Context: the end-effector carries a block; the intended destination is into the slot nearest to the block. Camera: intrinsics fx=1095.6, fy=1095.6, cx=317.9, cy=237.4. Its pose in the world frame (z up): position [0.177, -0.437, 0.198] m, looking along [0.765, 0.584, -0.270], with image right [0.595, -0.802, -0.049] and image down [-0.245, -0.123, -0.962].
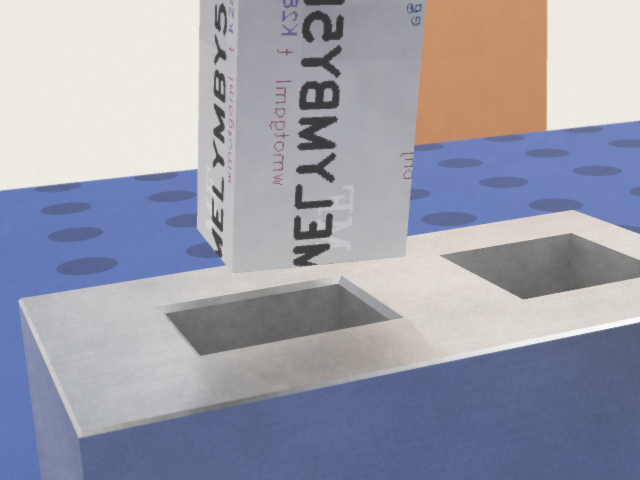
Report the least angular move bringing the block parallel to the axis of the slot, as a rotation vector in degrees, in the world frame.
[-7, 0, 0]

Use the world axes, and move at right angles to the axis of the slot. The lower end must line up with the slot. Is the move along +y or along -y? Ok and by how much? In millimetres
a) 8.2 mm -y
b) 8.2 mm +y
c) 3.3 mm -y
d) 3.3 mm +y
d

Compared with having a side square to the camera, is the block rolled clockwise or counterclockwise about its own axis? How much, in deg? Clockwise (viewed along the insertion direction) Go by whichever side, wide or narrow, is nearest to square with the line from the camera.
Counterclockwise, 21 deg

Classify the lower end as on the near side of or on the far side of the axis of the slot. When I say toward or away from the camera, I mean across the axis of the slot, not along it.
Far side

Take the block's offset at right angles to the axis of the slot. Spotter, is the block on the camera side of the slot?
No

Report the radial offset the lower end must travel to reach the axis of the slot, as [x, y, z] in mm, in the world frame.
[-5.0, 3.3, 0.0]

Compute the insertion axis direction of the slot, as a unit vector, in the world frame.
[0.00, 0.00, -1.00]

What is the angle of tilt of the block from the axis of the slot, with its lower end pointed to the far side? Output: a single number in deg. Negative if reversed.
+5

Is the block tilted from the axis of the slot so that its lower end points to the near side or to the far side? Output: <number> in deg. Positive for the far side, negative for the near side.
+5
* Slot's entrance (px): [276, 312]
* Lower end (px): [299, 243]
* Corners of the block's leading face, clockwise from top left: [197, 229], [356, 216], [405, 257], [232, 273]
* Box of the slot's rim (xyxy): [164, 277, 394, 352]
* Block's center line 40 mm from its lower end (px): [307, 55]
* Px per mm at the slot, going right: 4.7
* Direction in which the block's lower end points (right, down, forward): [-0.05, 0.94, 0.34]
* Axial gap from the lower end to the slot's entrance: 14.6 mm
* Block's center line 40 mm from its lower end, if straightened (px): [288, 53]
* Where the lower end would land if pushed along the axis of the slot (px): [302, 307]
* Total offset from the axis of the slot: 6.0 mm
